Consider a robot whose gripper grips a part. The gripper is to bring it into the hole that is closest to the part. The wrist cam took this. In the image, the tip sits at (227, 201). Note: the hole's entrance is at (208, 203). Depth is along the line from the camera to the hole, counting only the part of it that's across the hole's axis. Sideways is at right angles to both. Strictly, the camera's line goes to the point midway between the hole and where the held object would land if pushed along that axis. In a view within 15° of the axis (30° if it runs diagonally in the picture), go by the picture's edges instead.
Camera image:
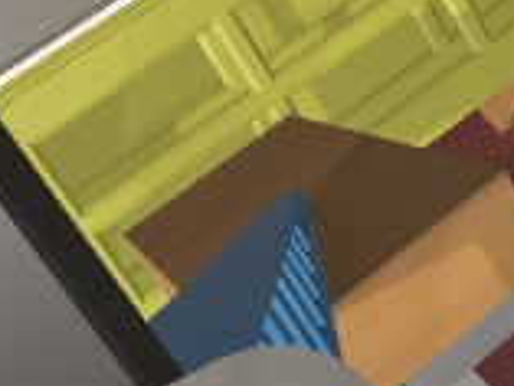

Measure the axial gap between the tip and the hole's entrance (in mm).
7.3

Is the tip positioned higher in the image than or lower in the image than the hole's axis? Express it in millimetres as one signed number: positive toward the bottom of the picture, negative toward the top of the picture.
-2.2

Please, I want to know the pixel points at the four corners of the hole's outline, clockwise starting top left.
(100, 233), (269, 113), (308, 175), (145, 295)

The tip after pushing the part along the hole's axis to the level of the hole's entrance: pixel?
(217, 196)

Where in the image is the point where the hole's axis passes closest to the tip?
(217, 208)

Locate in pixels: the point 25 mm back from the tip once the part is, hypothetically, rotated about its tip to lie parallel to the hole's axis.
(264, 222)

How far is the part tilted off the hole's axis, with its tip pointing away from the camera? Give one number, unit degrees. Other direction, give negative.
0

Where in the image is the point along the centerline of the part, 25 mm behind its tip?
(265, 223)

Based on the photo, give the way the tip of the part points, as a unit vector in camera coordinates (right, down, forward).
[-0.37, -0.09, 0.92]

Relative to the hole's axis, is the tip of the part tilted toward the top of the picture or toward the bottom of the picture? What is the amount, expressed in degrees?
0°

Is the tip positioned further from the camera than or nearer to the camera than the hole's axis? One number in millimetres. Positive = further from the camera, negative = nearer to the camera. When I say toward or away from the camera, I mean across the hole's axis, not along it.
1.1

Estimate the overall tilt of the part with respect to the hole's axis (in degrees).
0
